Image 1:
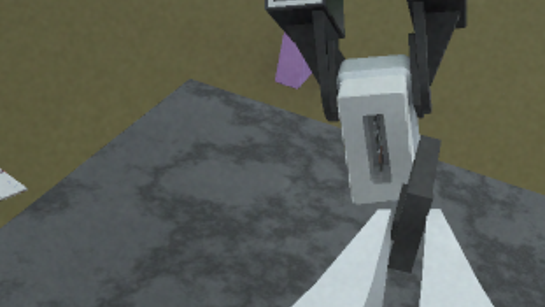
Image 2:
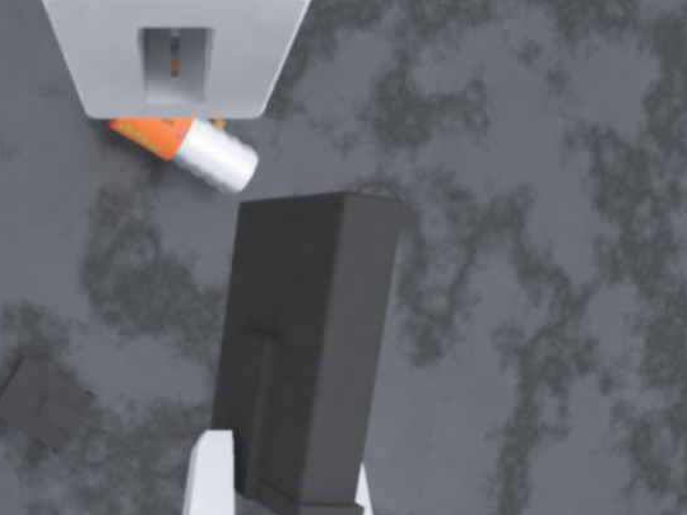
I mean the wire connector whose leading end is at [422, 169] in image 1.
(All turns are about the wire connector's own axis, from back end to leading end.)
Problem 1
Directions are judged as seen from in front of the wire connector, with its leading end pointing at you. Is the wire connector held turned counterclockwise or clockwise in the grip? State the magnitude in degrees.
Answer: 15° counterclockwise

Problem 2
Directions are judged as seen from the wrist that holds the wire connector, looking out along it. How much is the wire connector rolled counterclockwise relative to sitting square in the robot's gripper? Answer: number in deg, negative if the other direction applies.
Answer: -15
